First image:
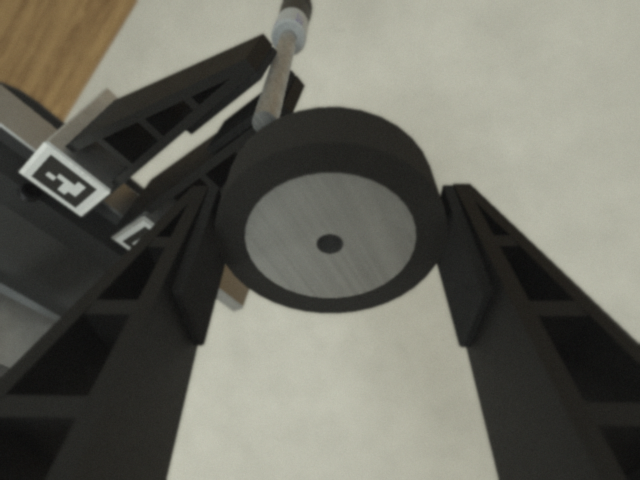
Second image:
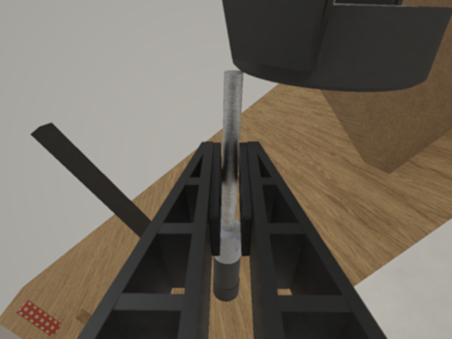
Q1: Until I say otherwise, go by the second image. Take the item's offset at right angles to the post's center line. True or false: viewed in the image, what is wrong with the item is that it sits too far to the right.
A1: True
